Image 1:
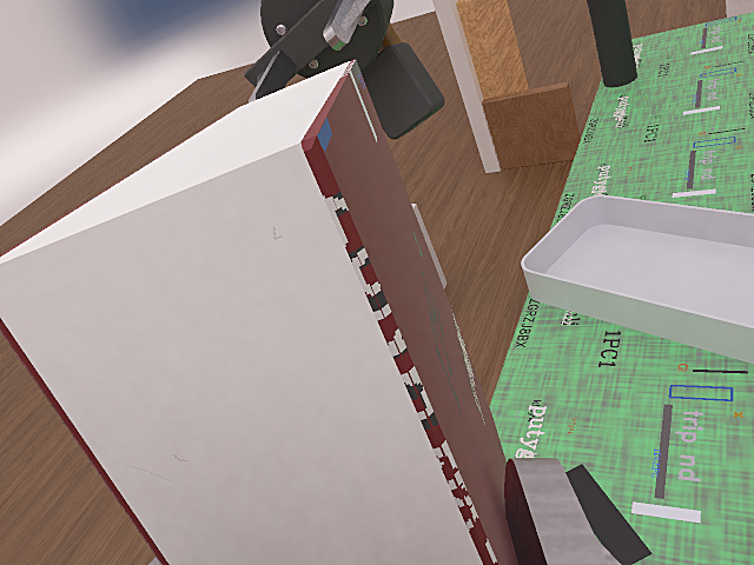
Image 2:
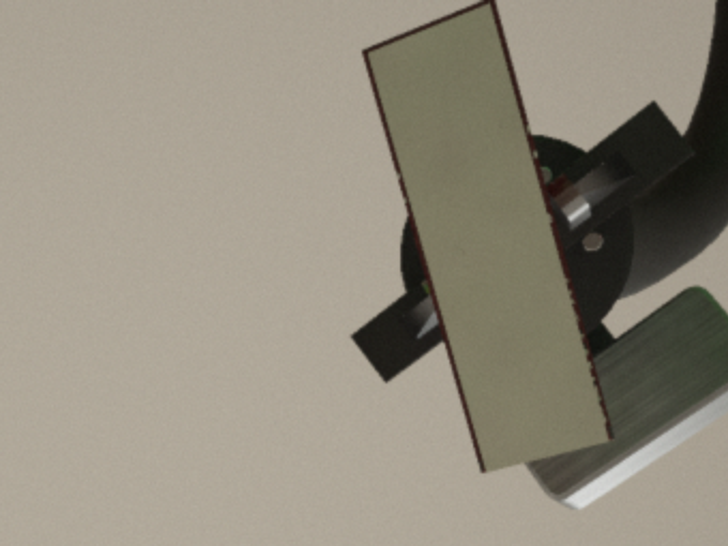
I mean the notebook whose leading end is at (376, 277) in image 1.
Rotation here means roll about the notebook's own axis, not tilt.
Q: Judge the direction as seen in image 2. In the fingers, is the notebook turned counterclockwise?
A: No
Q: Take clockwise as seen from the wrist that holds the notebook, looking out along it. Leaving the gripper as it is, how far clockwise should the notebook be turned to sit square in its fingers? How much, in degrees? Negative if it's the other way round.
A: 21
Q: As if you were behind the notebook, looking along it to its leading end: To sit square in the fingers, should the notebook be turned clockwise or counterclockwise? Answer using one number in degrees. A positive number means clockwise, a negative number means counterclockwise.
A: 21
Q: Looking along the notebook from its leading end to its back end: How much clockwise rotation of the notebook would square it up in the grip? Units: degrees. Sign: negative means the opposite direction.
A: -21
